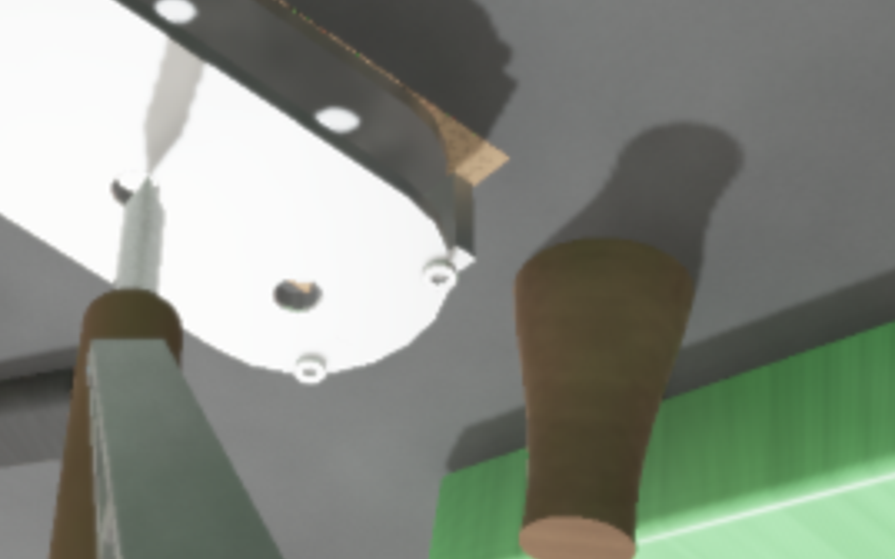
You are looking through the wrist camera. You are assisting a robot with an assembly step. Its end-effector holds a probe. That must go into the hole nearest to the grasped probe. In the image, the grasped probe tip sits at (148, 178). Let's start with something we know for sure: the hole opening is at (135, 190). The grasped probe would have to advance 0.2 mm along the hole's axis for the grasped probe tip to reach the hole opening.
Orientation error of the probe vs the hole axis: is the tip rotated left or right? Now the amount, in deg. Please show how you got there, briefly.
Tip at (148, 178)
20 mm back along its center line: (136, 284)
If it were straight, that would be at (124, 292)
The difference has a component of 10.8 px right
At about 9.49 px/mm, that's 10.8 / 9.49 = 1.1 mm
Its back end leans asin(1.1 / 20) = 3° that way, so its tip points left
Answer: 3° left
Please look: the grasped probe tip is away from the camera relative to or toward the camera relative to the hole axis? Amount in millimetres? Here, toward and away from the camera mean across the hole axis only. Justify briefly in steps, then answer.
Tip at (148, 178), hole at (135, 190)
Gap along the axis ≈ 0.2 mm
Pushed straight in, it lands at (148, 177)
Its miss has a component of 15.9 px toward the camera
Scale that way ≈ 6.75 px/mm
Offset = 15.9 / 6.75 = 2.4 mm
Answer: 2.4 mm toward
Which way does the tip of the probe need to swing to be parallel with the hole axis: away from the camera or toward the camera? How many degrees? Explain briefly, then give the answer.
If it were straight, the probe would be seen about 38° from end-on
It's seen about 34° from end-on
Its back end leans 38 - 34 = 4° toward the camera, so its tip points away from the camera
Answer: 4° toward
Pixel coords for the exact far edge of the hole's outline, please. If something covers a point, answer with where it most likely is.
(131, 208)
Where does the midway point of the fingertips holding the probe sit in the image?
(113, 409)
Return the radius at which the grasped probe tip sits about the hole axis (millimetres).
2.6
